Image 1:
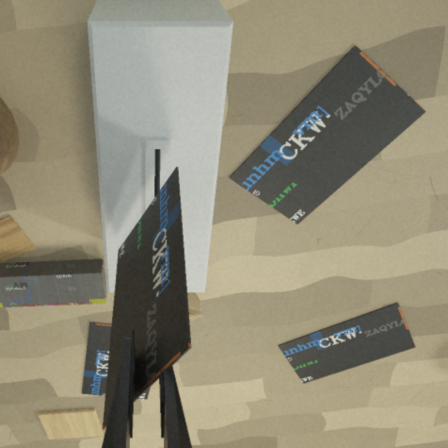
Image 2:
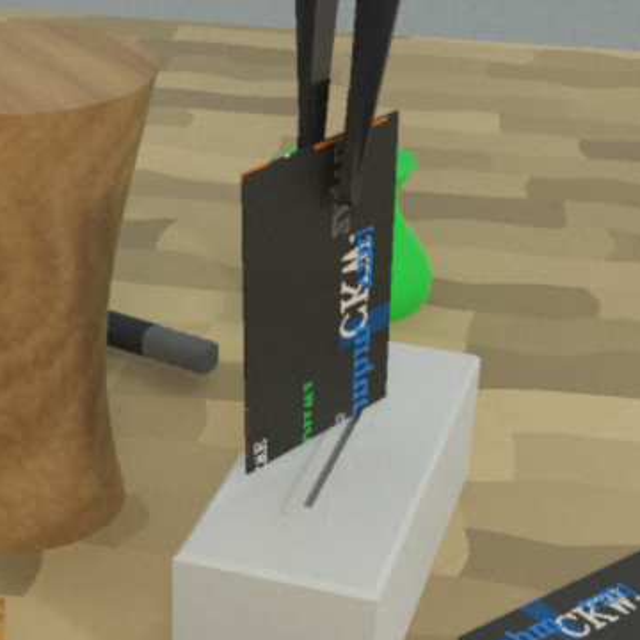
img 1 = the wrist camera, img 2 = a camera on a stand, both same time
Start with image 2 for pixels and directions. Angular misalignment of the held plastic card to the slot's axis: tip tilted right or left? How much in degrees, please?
right, 2 degrees

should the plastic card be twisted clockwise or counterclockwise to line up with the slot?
counterclockwise

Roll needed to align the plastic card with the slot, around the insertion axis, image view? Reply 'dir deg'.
ccw 29

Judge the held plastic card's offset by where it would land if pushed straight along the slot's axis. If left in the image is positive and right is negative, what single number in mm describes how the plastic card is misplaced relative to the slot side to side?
+4.8 mm

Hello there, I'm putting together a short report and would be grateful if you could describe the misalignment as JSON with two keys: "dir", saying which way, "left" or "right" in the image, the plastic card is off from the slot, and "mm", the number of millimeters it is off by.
{"dir": "left", "mm": 4.8}

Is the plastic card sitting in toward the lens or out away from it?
out

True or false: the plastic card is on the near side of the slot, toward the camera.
False

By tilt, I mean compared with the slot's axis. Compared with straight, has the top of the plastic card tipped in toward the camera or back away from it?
It has tipped 4 degrees in toward the camera.

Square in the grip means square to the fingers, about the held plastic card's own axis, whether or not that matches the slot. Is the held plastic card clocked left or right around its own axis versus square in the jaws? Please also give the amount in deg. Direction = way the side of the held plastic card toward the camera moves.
left, 29 degrees
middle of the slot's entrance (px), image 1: (156, 204)
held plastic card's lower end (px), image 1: (145, 211)
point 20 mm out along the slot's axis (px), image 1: (157, 231)
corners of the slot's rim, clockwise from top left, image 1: (154, 149), (160, 149), (158, 252), (153, 252)
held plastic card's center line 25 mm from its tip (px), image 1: (145, 250)
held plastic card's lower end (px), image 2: (318, 434)
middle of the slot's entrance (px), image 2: (334, 455)
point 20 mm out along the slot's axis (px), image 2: (338, 390)
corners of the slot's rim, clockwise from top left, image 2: (355, 407), (363, 409), (311, 507), (302, 506)
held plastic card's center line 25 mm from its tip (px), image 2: (319, 355)
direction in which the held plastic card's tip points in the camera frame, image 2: [0.00, 0.83, 0.56]
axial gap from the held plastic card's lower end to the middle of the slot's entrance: 5.5 mm
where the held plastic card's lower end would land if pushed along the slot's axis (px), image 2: (317, 451)
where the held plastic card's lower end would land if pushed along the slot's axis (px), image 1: (145, 204)
